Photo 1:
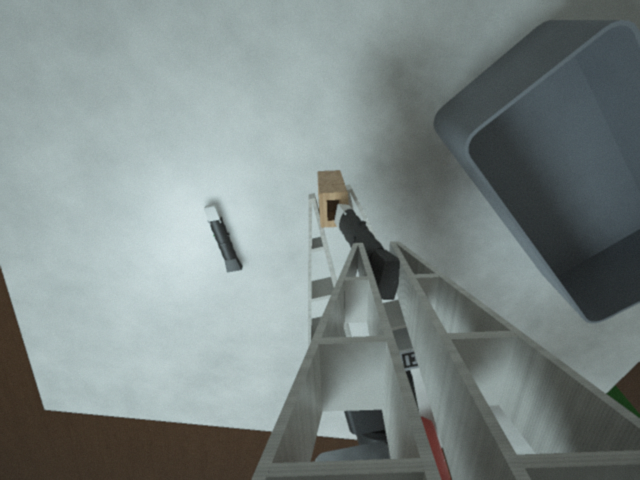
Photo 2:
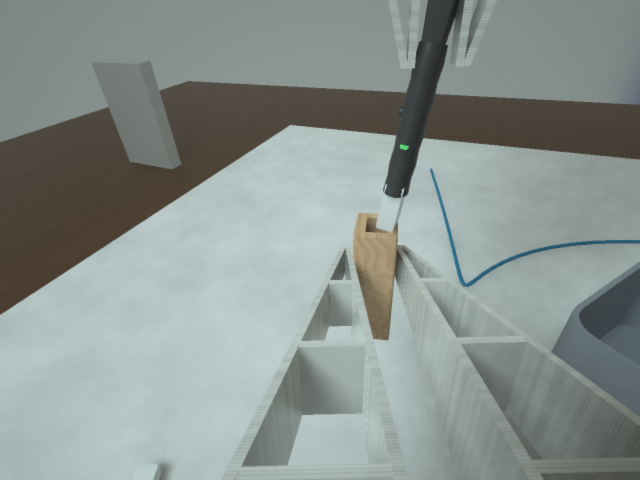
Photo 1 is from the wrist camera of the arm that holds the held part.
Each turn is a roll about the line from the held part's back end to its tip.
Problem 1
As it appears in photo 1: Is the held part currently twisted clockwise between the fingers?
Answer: Yes
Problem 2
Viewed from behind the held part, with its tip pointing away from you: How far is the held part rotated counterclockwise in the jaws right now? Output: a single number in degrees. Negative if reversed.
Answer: -12
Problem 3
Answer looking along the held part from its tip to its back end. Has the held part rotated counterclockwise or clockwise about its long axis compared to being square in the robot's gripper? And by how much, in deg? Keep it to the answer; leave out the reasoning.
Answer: Counterclockwise, 12 degrees
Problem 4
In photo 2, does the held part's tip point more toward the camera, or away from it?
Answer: Away
